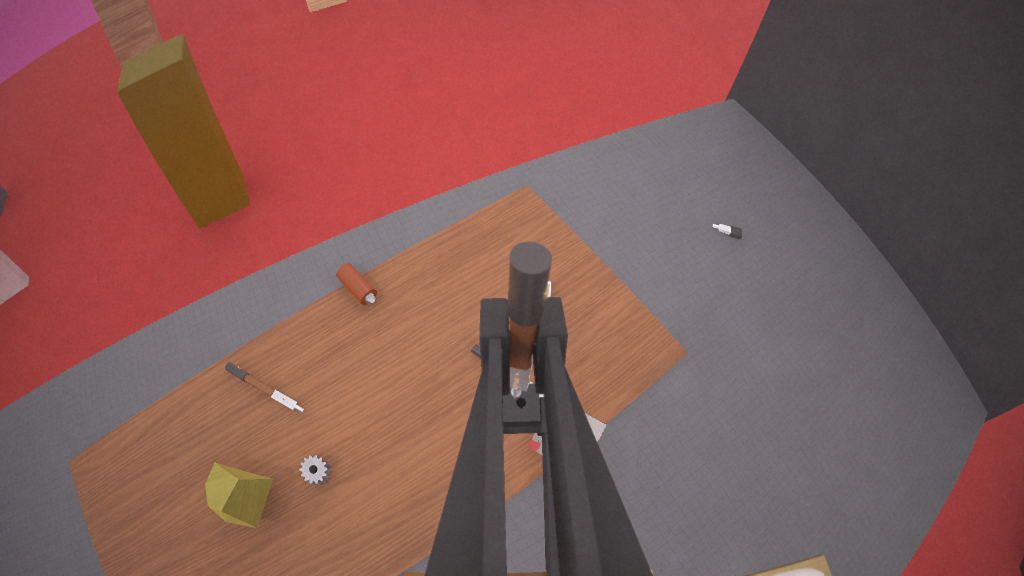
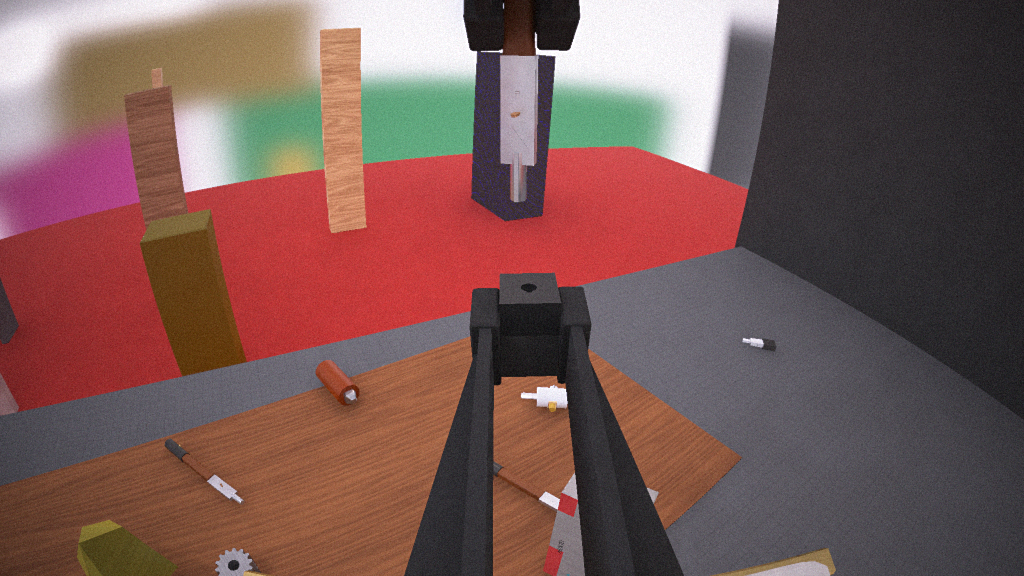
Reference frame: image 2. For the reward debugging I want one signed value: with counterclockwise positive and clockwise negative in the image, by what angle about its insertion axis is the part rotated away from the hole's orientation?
-16°

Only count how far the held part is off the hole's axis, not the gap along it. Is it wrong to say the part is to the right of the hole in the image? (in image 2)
Yes

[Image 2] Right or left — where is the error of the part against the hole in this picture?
Left

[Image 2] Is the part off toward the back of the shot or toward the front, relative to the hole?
Toward the front

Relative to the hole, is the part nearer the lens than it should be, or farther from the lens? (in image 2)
Nearer
